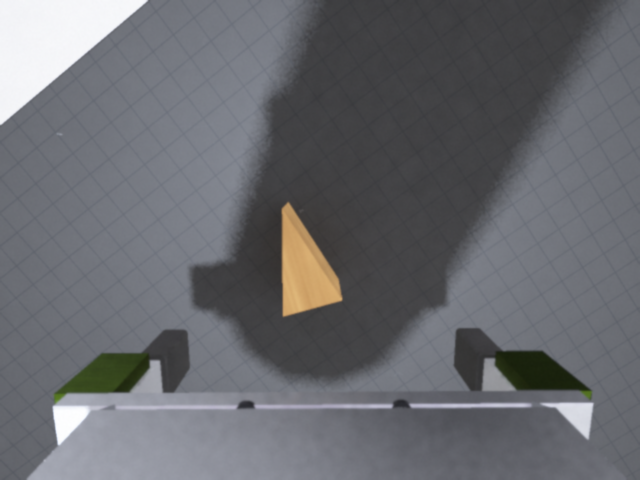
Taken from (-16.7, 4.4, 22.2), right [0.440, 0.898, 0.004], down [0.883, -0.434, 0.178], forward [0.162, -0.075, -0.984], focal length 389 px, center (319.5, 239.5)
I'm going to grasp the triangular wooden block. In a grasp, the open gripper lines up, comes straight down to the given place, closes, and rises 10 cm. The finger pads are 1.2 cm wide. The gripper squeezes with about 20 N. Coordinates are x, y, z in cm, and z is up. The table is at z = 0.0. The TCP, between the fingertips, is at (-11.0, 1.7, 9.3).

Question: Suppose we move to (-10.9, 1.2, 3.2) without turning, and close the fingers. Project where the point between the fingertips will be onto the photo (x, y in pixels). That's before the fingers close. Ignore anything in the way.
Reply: (313, 301)

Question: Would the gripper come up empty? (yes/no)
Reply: no

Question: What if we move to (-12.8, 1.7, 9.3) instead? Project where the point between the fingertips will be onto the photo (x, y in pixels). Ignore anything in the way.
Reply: (299, 305)

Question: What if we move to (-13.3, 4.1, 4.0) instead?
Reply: (345, 237)

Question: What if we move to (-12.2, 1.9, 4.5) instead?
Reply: (313, 280)

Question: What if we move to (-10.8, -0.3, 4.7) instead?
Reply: (286, 326)
